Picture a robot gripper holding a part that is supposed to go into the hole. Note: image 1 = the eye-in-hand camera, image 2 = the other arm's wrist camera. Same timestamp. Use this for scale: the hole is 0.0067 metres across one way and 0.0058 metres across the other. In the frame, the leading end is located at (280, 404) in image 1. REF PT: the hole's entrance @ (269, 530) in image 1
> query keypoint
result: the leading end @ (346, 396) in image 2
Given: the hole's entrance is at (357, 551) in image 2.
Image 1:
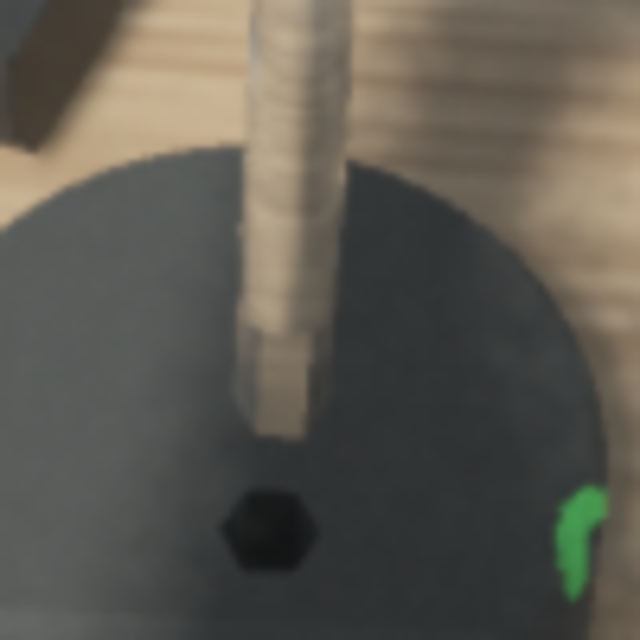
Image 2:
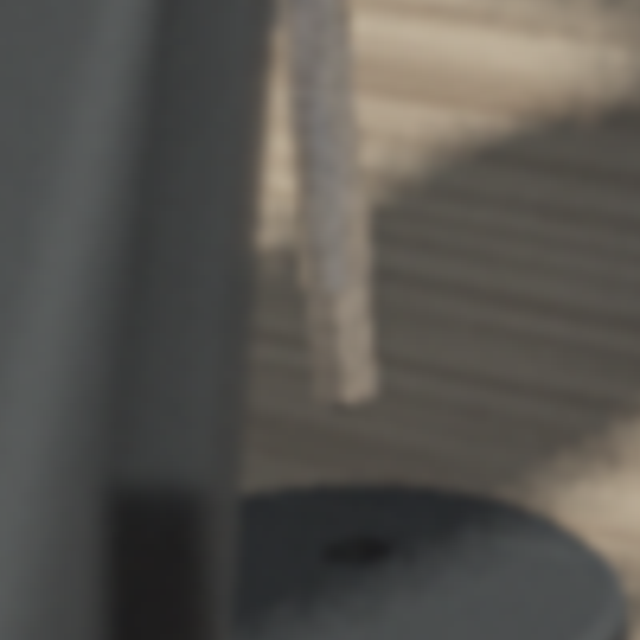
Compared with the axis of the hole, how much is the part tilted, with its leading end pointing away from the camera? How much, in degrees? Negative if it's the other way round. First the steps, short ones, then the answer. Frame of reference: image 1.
If it were straight, the part would be seen about 37° from end-on
It's seen about 37° from end-on
Its tail end leans 37 - 37 = 0°
Answer: 0

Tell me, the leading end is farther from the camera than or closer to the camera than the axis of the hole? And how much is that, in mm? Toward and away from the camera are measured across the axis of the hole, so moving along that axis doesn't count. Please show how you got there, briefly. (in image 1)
Image 1: leading end at (280, 404), hole at (269, 530)
Image 2: leading end at (346, 396), hole at (357, 551)
Let g be the gap along the axis, d the offset away from image 1's camera, and s the offset to the right in image 1
s ≈ 0.6 mm
In image 1 it looks 7.0 mm out along the axis: 0.57 g + 0.82 d = 7.0
In image 2 it looks 12.6 mm out along the axis: 0.92 g - 0.32 d + 0.21 s = 12.6
Solving: g = 13.3 mm, d = -0.7 mm
Answer: closer, 0.7 mm
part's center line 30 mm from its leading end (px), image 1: (301, 52)
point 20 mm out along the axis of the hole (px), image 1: (272, 323)
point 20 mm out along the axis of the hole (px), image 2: (343, 322)
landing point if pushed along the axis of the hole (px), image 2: (355, 547)
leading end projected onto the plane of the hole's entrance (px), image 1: (278, 539)
